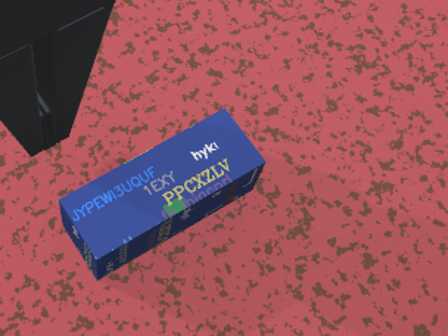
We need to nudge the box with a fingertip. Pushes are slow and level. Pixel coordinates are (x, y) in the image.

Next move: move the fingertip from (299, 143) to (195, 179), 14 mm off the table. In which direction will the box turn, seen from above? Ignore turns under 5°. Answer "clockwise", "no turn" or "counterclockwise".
no turn
